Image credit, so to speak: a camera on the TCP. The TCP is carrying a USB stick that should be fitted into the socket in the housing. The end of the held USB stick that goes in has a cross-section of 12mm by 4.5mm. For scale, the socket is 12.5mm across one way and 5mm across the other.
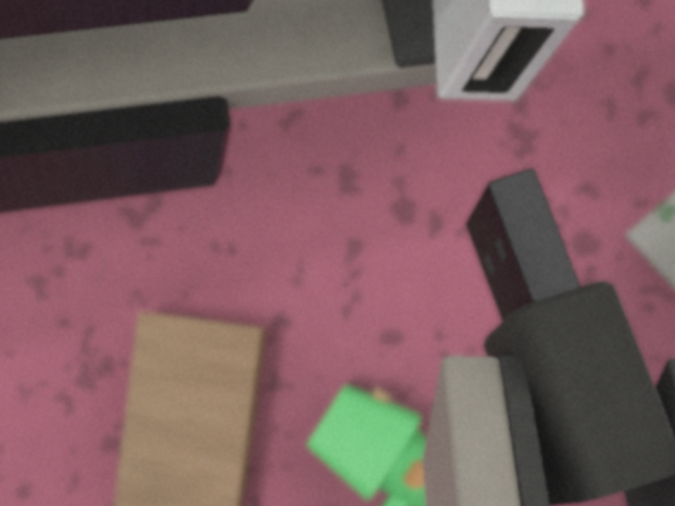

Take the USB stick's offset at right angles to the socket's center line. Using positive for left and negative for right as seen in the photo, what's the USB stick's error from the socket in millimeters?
+2 mm

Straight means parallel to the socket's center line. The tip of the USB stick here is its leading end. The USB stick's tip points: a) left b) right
a

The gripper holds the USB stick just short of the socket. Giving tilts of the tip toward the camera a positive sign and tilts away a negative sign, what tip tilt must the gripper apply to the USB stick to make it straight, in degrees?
-7°

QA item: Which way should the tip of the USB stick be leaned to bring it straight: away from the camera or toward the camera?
The tip should be leaned 7° away from the camera.
